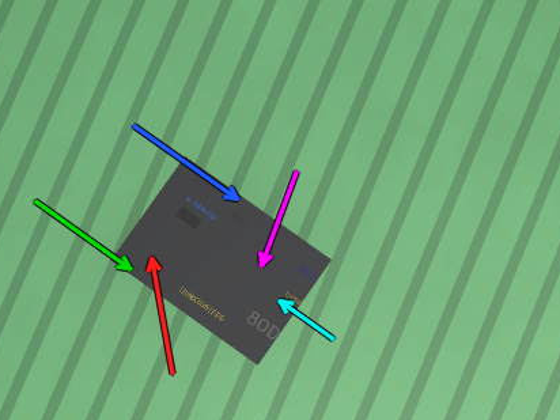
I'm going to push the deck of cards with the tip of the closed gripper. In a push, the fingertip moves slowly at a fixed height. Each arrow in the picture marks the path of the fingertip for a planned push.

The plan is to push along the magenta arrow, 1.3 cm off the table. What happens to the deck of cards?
It slides, and turns clockwise by about 30° (seen from above).
